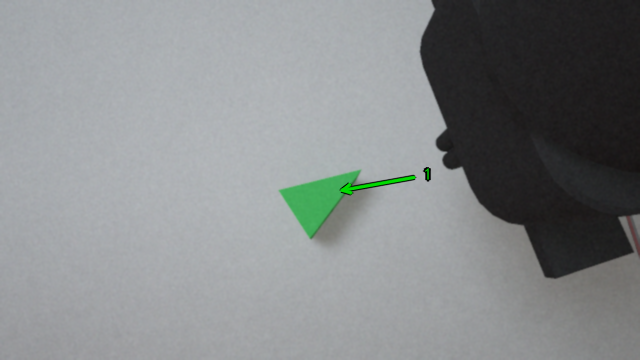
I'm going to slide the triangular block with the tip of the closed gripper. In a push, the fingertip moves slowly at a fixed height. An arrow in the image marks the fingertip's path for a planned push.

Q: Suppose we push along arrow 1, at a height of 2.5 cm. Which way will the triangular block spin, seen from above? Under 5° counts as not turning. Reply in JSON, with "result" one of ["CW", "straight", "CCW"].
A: {"result": "CCW"}
